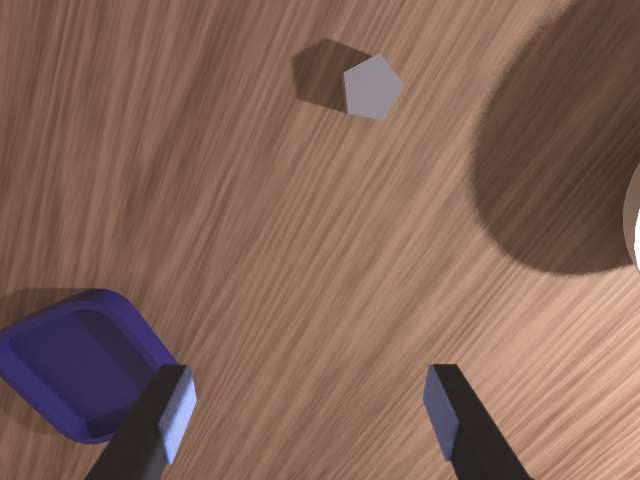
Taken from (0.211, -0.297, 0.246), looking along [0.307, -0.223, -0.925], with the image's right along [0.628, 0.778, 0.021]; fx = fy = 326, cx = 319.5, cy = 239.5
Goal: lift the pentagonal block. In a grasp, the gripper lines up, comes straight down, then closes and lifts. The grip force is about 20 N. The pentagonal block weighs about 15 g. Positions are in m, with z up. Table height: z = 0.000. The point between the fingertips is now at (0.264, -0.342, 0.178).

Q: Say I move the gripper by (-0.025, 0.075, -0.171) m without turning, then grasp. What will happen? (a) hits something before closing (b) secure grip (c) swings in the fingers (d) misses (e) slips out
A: b

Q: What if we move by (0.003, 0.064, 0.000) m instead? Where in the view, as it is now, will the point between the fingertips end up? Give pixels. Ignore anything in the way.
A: (532, 256)

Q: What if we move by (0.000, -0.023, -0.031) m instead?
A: (264, 347)

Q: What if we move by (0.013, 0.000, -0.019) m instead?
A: (334, 360)

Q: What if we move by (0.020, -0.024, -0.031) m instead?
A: (296, 379)

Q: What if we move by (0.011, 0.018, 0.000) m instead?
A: (385, 373)

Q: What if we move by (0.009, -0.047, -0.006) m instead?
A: (219, 455)

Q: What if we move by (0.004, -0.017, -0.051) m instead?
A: (288, 313)
